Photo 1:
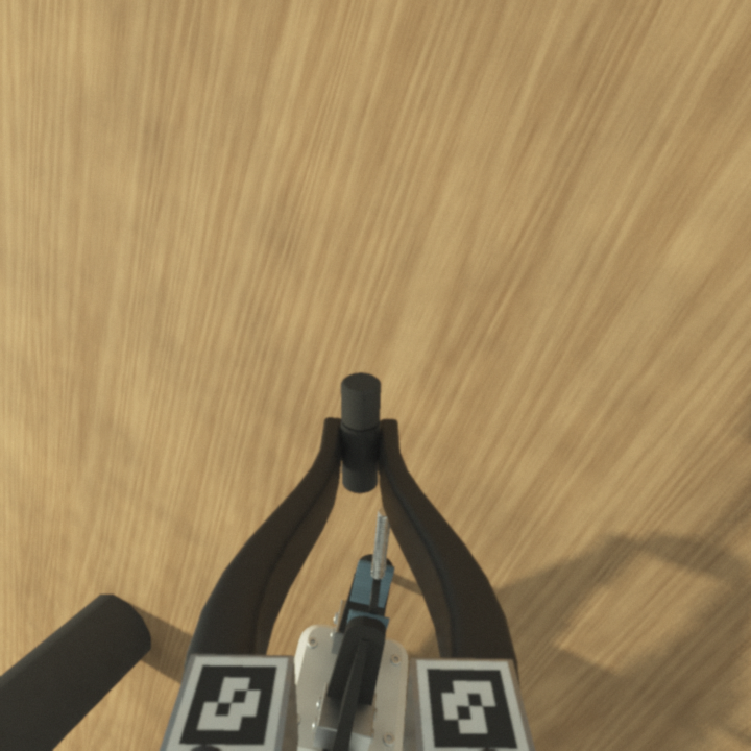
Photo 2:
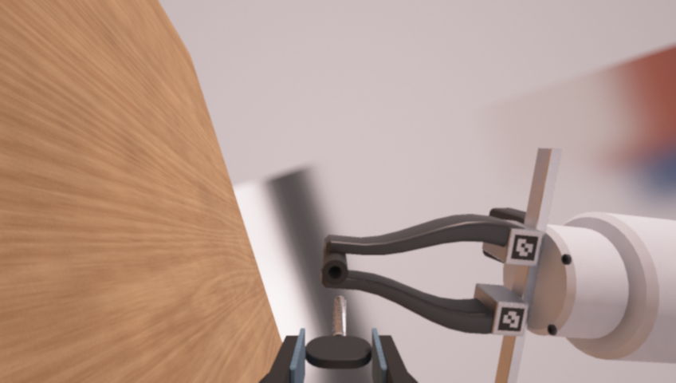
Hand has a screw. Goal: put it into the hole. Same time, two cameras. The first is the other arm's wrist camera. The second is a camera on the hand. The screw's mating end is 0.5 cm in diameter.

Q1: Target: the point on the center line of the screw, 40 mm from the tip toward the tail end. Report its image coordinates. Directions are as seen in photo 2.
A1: (338, 350)

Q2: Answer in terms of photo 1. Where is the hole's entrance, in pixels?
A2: (360, 480)

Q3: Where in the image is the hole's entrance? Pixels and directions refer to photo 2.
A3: (335, 272)

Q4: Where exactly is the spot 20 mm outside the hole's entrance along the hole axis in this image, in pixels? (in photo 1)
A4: (359, 524)

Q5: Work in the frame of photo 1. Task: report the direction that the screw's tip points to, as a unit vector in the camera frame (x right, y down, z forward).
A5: [0.07, -0.83, -0.56]

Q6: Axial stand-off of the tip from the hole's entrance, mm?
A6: 10 mm

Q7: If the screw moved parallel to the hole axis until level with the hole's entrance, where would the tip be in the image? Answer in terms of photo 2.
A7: (339, 291)

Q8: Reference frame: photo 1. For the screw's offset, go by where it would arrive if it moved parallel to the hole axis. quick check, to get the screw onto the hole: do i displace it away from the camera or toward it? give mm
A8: away from the camera, 3 mm

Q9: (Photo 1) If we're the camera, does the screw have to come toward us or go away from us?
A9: away from us

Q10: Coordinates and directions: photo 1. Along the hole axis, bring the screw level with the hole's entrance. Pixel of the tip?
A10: (386, 487)

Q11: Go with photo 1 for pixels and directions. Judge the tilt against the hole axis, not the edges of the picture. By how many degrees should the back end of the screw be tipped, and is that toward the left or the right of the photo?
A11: 3°, toward the right.

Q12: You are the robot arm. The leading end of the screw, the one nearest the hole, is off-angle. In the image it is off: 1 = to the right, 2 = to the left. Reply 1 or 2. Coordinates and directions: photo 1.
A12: 1

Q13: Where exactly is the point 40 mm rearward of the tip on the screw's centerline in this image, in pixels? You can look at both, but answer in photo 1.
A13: (376, 585)

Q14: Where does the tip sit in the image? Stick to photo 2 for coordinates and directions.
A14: (340, 301)

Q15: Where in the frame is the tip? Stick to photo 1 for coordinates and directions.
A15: (385, 511)

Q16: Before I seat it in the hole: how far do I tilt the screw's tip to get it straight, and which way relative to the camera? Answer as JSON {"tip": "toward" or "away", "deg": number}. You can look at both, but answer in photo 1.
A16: {"tip": "away", "deg": 2}

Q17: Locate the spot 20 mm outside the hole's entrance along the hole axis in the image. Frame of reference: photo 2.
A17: (335, 291)

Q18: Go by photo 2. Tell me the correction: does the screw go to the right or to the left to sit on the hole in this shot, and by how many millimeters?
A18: To the left, 2 millimeters

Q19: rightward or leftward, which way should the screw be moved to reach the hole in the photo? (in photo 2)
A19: leftward
